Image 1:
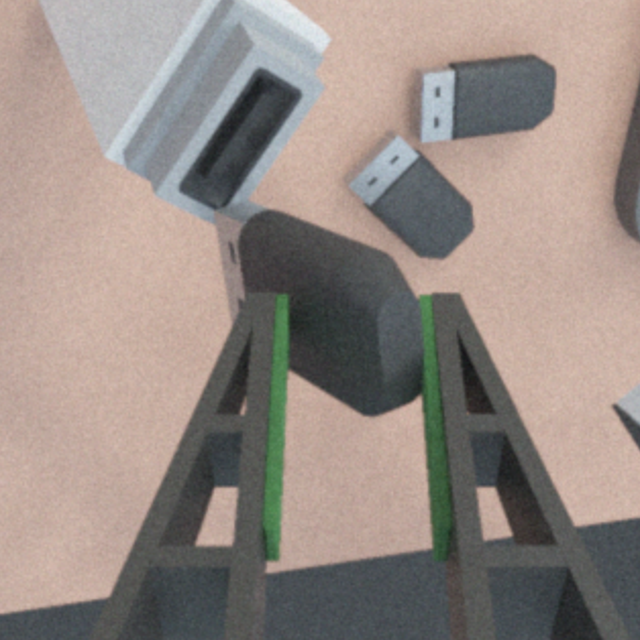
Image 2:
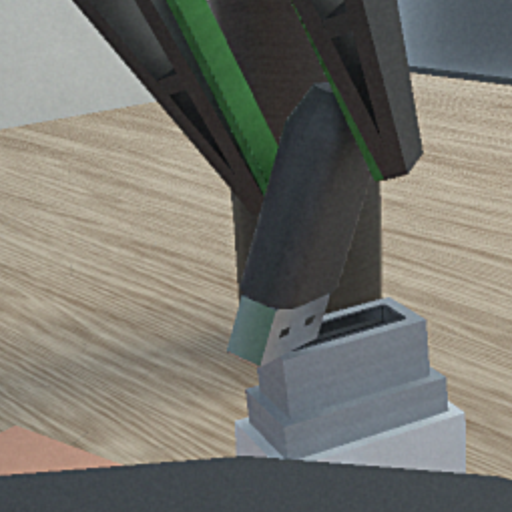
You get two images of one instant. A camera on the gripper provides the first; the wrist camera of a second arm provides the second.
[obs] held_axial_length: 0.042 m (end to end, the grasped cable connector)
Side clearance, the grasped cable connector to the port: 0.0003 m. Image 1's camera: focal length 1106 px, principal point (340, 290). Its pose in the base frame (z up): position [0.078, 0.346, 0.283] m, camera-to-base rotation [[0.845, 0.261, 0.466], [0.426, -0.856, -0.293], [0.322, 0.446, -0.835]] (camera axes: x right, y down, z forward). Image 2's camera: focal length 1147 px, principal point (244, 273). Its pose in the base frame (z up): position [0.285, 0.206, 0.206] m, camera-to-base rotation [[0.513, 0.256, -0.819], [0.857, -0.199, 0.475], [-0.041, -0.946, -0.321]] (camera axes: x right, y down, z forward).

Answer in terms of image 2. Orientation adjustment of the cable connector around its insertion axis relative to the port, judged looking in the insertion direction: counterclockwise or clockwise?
clockwise
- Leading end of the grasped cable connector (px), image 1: (240, 267)
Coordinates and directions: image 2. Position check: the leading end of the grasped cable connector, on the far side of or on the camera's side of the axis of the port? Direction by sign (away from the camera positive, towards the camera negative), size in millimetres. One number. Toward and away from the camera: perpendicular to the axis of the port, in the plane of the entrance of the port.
-15.1
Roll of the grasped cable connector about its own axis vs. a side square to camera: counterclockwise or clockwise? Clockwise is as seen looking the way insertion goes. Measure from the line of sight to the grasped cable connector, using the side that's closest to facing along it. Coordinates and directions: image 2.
Clockwise
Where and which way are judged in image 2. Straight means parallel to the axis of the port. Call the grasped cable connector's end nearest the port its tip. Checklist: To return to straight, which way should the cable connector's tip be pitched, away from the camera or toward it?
The tip should be pitched 2° away from the camera.
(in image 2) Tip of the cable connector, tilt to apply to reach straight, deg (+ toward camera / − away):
-2°
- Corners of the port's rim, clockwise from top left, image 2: (276, 336), (382, 306), (401, 318), (292, 349)
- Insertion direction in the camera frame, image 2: [0.12, 0.93, 0.35]
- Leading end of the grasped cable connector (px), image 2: (273, 345)
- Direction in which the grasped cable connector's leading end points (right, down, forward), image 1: [-0.54, -0.25, 0.80]
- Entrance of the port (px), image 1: (239, 141)
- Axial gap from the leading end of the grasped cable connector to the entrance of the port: 4.7 mm
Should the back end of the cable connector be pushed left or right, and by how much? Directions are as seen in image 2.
Left, 21°
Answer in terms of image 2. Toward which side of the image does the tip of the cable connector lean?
Left
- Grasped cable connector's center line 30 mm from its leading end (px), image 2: (325, 166)
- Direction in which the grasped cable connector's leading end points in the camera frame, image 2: [-0.25, 0.92, 0.32]
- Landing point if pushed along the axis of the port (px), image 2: (276, 372)
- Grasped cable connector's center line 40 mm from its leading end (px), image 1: (393, 344)
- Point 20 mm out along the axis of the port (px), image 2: (328, 216)
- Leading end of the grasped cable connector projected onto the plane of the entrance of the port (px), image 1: (233, 253)
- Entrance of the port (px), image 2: (338, 327)
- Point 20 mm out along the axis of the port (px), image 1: (270, 202)
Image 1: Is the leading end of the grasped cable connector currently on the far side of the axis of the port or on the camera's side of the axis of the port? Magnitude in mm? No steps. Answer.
Far side, 17.1 mm
